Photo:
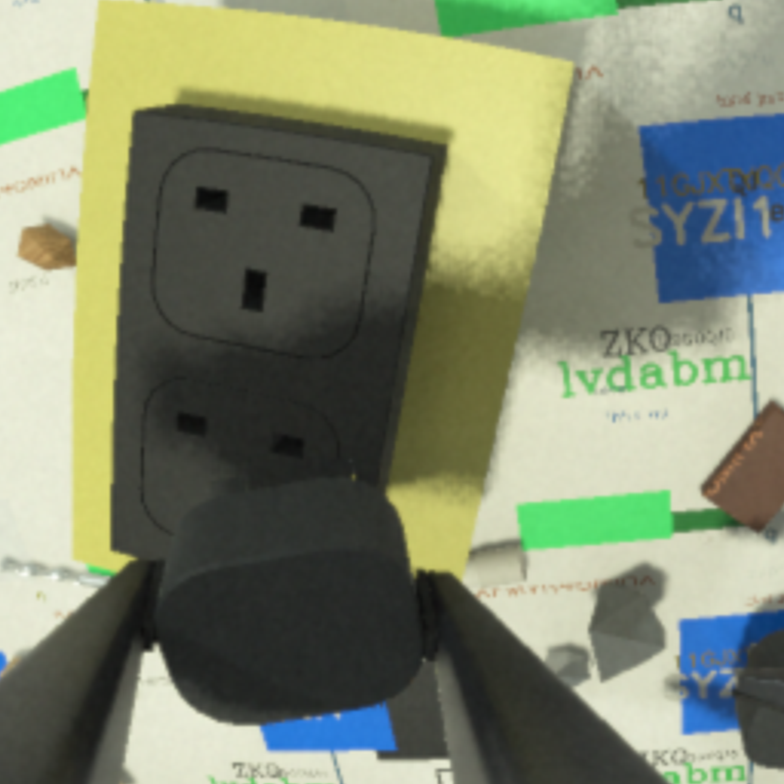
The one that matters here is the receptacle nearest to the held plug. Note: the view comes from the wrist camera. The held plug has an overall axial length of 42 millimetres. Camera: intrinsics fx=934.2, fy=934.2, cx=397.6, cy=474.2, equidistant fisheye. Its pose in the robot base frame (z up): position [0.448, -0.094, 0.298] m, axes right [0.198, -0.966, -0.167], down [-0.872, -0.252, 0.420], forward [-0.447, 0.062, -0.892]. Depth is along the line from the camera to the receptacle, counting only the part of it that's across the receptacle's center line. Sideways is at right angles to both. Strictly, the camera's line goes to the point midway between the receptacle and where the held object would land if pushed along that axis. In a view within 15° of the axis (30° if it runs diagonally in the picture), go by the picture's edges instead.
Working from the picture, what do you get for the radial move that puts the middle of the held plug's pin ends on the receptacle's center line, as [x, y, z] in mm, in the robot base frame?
[-1.6, 16.9, 0.0]
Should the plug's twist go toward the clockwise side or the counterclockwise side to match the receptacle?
clockwise
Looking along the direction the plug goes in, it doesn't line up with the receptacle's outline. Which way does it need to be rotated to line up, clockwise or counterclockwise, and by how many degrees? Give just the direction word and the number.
clockwise 18
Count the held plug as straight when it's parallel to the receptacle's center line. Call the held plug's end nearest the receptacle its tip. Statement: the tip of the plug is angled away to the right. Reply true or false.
false
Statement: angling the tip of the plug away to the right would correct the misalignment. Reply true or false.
true
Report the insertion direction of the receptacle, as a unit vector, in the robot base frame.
[0.00, 0.00, -1.00]
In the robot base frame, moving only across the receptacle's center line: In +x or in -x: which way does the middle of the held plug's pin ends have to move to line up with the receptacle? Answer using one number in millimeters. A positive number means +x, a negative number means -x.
-1.6
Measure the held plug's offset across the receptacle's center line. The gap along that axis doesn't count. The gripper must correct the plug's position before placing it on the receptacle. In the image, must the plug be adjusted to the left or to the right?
To the left
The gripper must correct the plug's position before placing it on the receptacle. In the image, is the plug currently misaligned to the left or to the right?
To the right
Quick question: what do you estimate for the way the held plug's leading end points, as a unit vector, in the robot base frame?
[-0.03, 0.25, -0.97]
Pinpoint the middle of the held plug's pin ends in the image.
[292, 518]
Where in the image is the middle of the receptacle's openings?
[235, 474]
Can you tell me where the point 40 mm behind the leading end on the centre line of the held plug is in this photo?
[290, 635]
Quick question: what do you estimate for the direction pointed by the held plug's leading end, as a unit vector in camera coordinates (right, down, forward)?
[-0.09, -0.45, 0.89]
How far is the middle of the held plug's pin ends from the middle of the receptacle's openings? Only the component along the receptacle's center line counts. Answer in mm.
14.4 mm
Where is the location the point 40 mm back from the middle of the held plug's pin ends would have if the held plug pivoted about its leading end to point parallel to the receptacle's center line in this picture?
[228, 628]
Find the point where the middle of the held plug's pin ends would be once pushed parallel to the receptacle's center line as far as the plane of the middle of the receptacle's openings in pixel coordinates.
[309, 487]
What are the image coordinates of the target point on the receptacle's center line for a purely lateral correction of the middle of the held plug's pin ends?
[213, 503]
